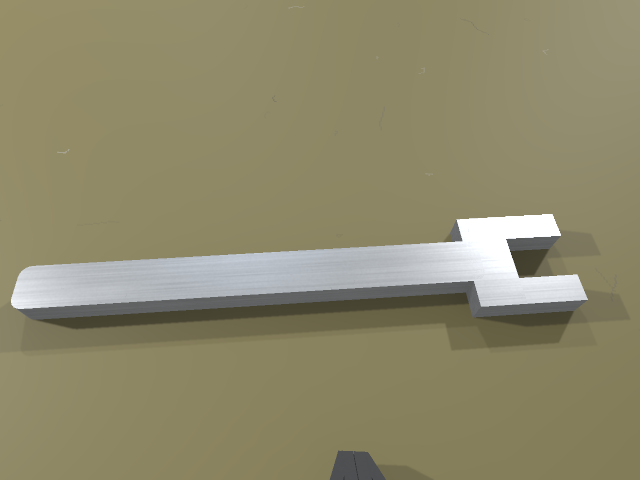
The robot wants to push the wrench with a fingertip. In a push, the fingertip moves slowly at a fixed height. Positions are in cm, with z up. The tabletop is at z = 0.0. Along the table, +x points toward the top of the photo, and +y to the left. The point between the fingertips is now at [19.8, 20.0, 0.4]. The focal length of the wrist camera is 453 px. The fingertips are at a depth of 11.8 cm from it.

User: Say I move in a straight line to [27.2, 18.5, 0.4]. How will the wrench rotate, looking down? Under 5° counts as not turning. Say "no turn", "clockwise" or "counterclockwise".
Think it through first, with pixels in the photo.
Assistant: The push goes from [352, 465] to [387, 230].
In the photo, it goes mostly up.
The center of mass is at [325, 275].
The push's line passes right of the center of mass.
Pushing up, right of the center of mass, turns it counterclockwise.
Answer: counterclockwise
